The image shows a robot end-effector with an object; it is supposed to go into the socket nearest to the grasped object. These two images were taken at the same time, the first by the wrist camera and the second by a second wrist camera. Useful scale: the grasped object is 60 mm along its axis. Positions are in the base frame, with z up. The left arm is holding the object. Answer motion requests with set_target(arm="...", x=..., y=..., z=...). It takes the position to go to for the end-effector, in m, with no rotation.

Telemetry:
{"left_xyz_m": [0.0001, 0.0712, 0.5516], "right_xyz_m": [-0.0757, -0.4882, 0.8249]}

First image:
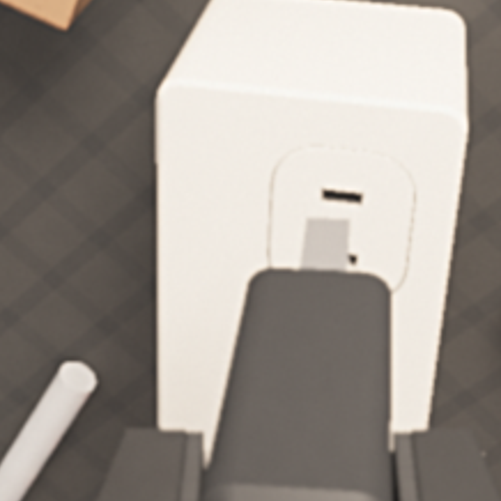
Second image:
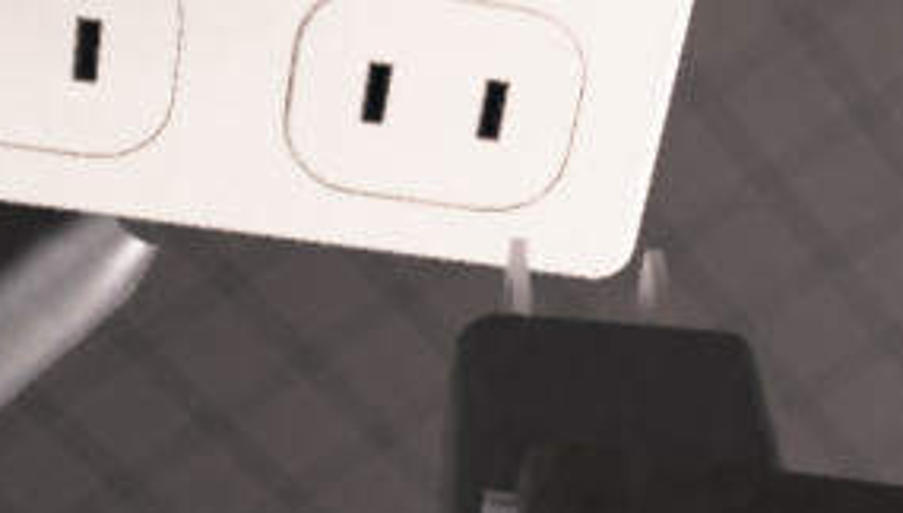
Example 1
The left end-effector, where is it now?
[0.0001, 0.0712, 0.5516]

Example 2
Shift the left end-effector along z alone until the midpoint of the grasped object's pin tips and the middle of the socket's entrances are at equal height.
set_target(arm="left", x=0.0001, y=0.0712, z=0.5203)

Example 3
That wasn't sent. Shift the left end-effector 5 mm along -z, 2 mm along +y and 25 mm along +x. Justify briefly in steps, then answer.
Now at [0.0001, 0.0712, 0.5516]
Move by [0.0250, 0.0020, -0.0050]
x: 0.0001 + 0.0250 = 0.0251
y: 0.0712 + 0.0020 = 0.0732
z: 0.5516 - 0.0050 = 0.5466
So: set_target(arm="left", x=0.0251, y=0.0732, z=0.5466)
